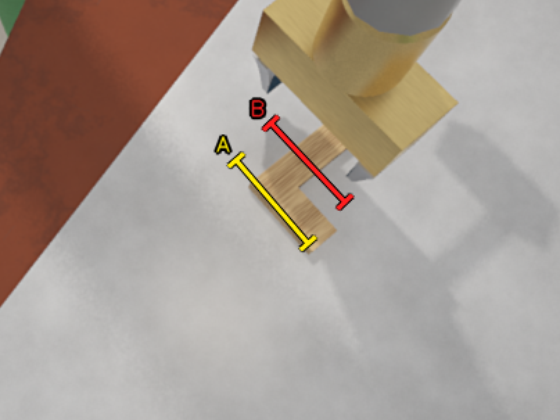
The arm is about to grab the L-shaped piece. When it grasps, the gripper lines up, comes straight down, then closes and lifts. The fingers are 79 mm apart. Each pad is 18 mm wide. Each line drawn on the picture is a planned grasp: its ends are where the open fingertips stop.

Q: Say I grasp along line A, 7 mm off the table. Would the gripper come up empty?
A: Yes.
